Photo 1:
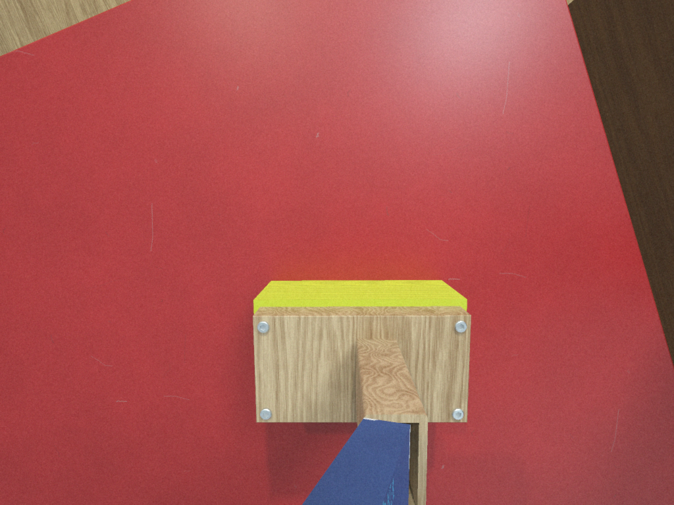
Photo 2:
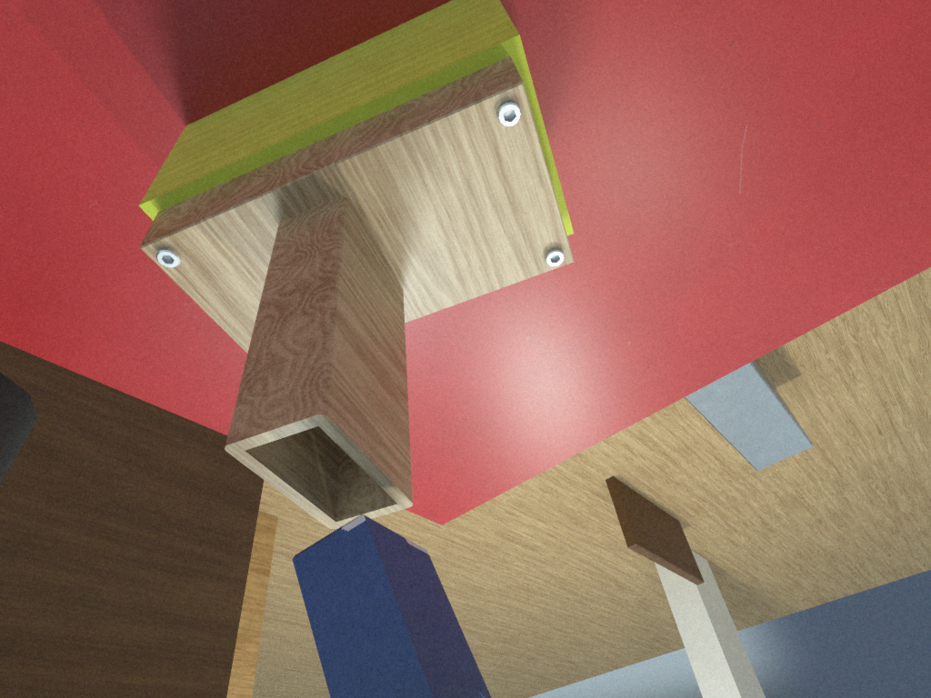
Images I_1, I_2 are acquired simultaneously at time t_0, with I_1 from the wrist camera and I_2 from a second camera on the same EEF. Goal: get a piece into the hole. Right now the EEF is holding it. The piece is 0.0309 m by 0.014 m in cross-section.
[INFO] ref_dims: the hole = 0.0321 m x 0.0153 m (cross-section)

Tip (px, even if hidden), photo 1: [385, 473]
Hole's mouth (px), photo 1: [395, 467]
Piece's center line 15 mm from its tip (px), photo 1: [375, 499]
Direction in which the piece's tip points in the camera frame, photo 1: [0.30, 0.07, 0.95]
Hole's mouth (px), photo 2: [328, 479]
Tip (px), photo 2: [366, 551]
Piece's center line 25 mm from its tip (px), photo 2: [417, 688]
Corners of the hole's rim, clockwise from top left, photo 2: [244, 450], [318, 426], [397, 503], [335, 522]
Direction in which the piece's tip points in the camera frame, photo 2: [-0.44, -0.69, 0.57]
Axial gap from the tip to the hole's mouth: 13.1 mm
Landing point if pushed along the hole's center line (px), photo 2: [368, 490]
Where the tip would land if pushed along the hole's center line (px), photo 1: [381, 446]

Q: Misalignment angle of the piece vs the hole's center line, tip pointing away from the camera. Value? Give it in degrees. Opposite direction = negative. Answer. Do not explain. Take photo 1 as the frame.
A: 14.2

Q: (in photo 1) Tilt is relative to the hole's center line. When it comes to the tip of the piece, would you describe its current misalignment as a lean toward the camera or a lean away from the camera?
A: Away

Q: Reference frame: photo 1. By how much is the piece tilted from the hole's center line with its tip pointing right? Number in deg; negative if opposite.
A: 14.5

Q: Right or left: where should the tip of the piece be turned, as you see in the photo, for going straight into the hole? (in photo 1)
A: left

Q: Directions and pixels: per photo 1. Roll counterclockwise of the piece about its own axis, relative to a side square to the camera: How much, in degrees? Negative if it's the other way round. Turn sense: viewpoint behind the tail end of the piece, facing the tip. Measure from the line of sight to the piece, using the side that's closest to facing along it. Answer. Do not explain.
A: 19.4

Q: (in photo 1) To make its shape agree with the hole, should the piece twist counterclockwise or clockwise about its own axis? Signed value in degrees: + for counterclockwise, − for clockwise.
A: 0.8

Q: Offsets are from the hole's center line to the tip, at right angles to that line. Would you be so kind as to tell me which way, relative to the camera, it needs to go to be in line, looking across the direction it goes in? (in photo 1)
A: Away from the camera

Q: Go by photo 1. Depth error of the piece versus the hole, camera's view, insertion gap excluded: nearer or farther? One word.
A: nearer
